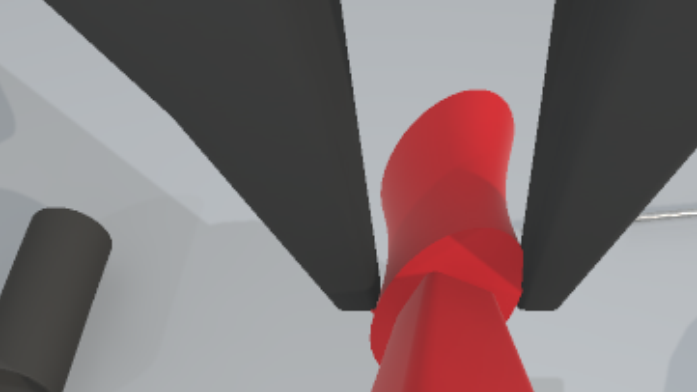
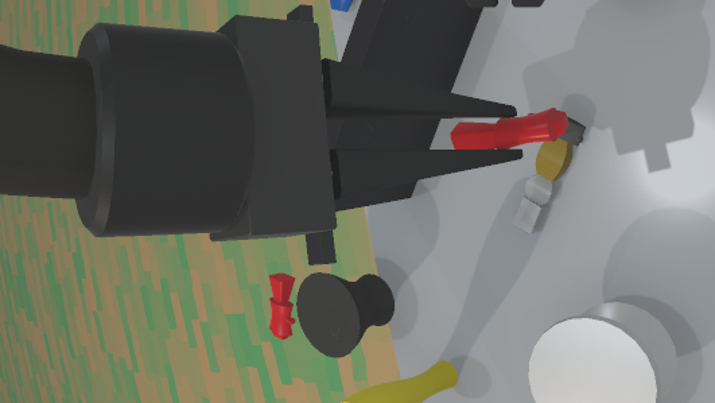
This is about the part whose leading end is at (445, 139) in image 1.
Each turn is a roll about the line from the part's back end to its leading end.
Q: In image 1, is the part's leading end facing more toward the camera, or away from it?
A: Away
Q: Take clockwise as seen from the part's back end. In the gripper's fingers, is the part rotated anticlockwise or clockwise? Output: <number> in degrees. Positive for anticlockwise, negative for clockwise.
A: -28
